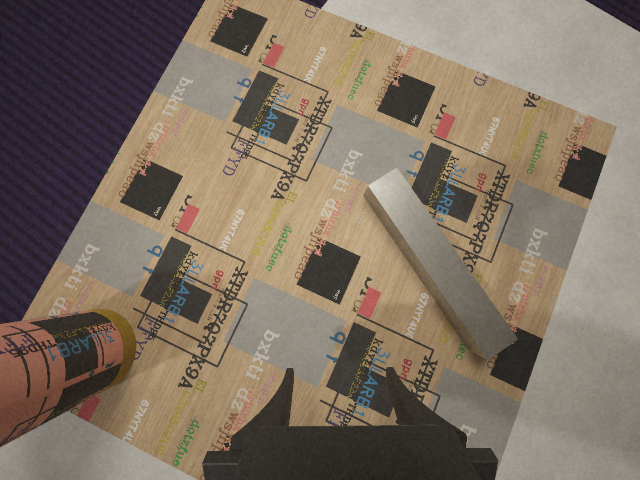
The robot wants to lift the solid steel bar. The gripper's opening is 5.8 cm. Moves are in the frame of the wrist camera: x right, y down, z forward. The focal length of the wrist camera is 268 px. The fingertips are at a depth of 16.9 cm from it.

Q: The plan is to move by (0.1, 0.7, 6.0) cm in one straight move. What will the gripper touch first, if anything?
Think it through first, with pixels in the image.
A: Path of the gripper's tip: (339, 373) to (335, 347)
Height above the table: 5.6 cm to -0.4 cm
After 5.6 cm, a finger hits the table at (371, 353).
Answer: The table

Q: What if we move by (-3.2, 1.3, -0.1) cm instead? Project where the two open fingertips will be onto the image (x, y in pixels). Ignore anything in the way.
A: (243, 396) and (335, 395)

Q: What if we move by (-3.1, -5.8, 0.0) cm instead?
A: (244, 282) and (336, 281)
